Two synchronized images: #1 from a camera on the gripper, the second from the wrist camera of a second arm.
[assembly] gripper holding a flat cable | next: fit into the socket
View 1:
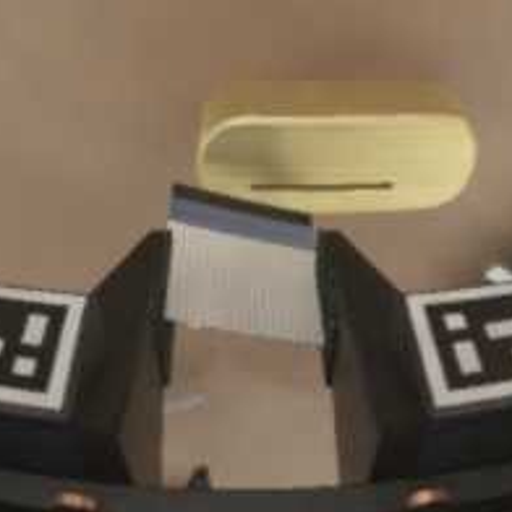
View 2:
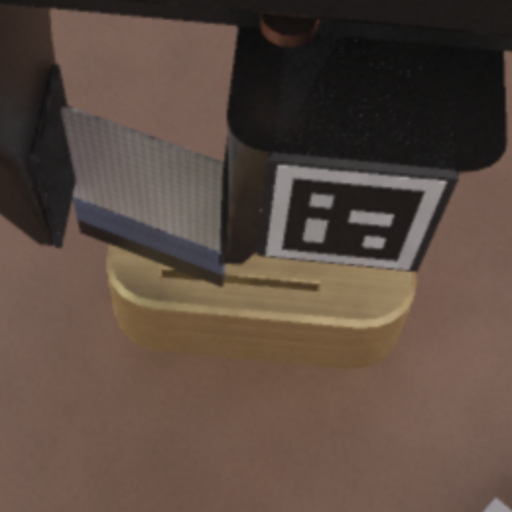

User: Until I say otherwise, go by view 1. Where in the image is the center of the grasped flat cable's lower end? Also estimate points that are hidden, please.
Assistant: [242, 200]
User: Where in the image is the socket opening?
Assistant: [322, 188]
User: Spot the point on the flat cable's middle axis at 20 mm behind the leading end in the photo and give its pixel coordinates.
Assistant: [243, 282]
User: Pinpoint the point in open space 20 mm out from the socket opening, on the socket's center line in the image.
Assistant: [333, 261]
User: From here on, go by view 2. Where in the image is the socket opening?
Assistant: [239, 279]
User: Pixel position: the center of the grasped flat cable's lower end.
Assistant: [151, 258]
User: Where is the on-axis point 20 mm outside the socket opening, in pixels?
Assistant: [243, 201]
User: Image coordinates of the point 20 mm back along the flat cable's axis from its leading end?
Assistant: [144, 182]
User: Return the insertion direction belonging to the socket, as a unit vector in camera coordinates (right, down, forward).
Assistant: [-0.01, 0.46, 0.89]
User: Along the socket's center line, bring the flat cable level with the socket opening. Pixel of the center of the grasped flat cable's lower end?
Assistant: [152, 270]
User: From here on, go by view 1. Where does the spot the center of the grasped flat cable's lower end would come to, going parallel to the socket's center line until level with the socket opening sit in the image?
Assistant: [243, 188]
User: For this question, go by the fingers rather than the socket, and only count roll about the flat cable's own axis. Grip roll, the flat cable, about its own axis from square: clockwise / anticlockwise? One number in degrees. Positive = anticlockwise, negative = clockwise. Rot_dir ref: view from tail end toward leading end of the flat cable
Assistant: -17.2
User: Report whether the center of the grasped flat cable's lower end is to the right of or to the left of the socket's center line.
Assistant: left
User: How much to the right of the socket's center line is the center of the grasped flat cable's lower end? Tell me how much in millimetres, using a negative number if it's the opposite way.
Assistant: -14.4
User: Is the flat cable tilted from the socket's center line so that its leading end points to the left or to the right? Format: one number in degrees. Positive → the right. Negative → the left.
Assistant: -0.8
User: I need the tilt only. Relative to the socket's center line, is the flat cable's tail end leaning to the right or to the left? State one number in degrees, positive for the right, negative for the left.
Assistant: 0.8
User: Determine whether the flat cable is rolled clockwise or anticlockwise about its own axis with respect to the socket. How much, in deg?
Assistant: clockwise, 17.2 degrees
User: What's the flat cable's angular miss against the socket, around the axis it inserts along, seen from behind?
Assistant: 17.2 degrees clockwise
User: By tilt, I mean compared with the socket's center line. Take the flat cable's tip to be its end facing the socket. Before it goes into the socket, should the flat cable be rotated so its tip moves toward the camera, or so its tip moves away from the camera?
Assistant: It should be rotated so its tip moves away from the camera.
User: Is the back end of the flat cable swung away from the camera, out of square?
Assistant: Yes
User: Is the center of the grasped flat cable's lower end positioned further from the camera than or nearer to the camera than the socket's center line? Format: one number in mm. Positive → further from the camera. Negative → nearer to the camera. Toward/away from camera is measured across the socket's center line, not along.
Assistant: -1.1
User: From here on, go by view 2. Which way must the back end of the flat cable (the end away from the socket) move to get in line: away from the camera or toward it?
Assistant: Away from the camera
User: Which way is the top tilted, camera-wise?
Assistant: Toward the camera.
